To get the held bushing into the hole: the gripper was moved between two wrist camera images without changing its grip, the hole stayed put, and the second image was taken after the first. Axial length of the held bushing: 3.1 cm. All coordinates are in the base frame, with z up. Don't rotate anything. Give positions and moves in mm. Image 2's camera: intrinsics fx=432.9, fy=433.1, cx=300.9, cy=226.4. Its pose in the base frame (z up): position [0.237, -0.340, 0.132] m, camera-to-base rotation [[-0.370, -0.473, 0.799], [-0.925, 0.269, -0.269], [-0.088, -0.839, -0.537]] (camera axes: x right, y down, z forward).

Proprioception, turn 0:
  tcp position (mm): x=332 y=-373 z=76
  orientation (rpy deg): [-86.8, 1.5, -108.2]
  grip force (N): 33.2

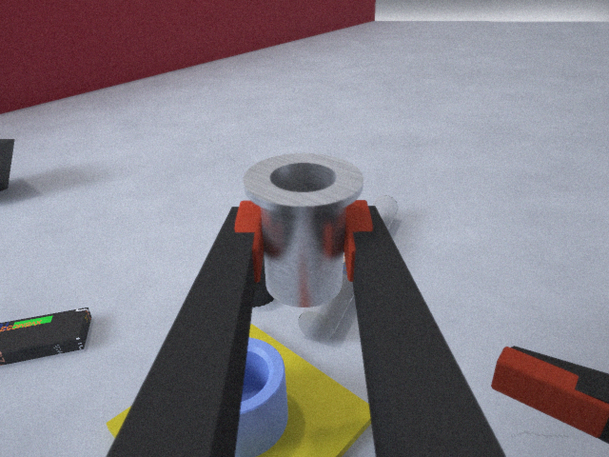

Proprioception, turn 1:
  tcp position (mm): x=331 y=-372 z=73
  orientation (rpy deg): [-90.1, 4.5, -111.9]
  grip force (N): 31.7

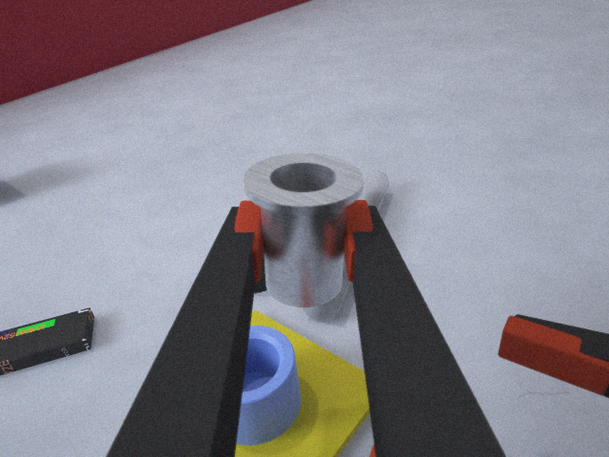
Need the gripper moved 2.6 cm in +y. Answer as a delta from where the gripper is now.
x=0 y=26 z=0
